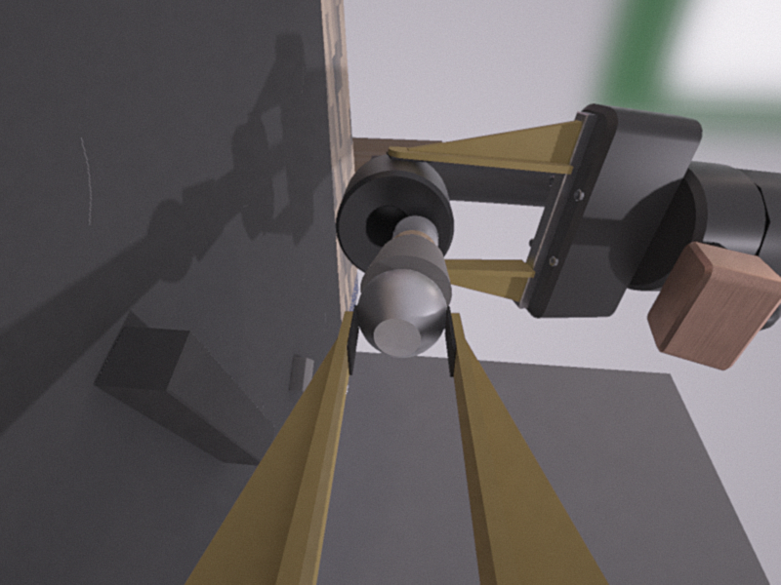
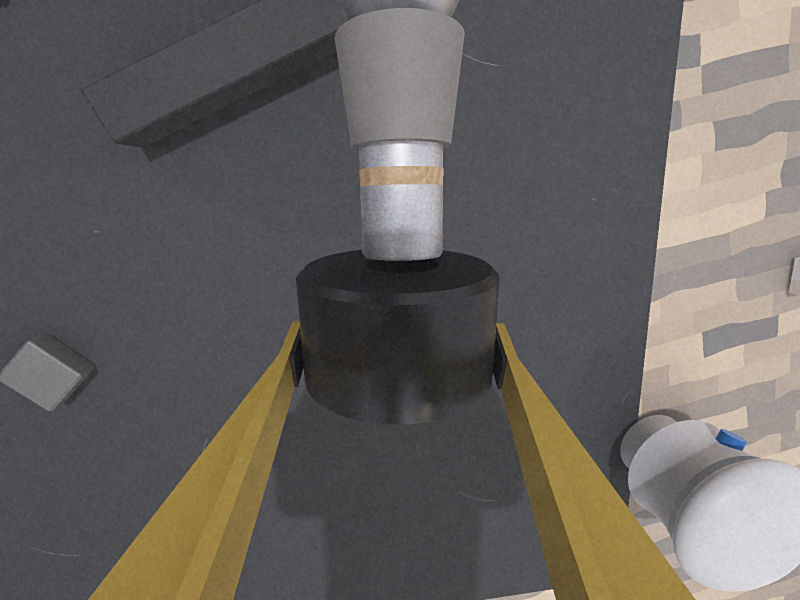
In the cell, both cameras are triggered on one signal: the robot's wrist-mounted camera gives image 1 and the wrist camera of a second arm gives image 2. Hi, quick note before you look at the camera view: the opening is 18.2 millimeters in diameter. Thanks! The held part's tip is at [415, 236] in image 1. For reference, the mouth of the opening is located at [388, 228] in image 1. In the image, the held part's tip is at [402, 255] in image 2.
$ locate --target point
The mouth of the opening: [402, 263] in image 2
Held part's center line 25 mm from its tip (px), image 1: [410, 265]
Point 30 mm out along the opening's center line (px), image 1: [384, 262]
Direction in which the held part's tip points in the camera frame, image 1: [0.13, -0.52, 0.84]
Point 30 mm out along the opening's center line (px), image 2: [401, 134]
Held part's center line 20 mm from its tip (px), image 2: [401, 160]
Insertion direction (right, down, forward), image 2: [0.01, 0.95, 0.32]
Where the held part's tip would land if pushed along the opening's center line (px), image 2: [402, 274]
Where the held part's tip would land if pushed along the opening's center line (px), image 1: [415, 231]
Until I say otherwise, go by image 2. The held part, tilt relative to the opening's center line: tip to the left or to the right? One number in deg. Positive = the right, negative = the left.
1
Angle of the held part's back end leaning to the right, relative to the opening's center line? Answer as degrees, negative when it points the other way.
-1
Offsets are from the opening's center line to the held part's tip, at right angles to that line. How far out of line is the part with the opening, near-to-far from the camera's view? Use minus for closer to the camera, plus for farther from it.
-11.2 mm
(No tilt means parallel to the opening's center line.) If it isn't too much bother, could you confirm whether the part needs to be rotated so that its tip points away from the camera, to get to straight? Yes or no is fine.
Yes
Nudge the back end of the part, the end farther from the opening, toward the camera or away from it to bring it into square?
Toward the camera
